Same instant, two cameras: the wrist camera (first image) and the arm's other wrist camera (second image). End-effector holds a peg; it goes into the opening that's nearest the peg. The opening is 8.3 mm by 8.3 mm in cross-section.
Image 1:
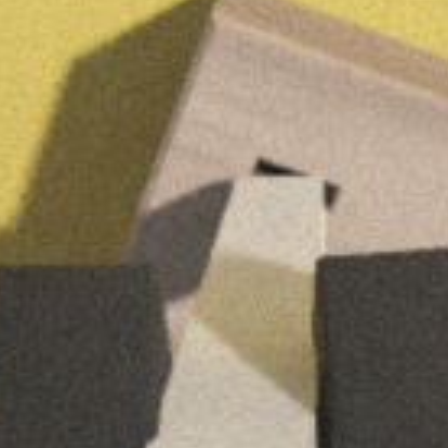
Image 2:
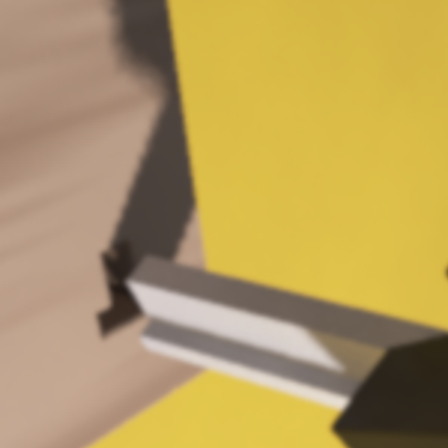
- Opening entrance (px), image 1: [282, 212]
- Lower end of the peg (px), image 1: [281, 216]
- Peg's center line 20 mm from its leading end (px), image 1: [269, 291]
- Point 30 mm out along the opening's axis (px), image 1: [283, 347]
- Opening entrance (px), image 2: [124, 284]
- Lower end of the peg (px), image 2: [150, 295]
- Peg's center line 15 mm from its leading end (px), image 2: [270, 327]
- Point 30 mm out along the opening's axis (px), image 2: [367, 354]
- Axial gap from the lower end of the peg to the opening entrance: 3.2 mm
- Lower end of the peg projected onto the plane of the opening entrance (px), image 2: [128, 288]
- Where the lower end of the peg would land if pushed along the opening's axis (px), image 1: [281, 205]
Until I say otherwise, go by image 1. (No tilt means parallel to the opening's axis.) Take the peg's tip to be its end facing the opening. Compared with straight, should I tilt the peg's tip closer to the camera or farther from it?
Closer to the camera.
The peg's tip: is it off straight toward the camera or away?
Away, by 2°.
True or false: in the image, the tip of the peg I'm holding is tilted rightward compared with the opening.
True
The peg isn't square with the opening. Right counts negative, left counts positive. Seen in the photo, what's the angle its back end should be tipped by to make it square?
-2°
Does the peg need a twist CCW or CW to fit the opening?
It needs a 23° twist CW.
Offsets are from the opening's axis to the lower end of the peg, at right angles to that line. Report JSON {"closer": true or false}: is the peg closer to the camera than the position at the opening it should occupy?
{"closer": true}
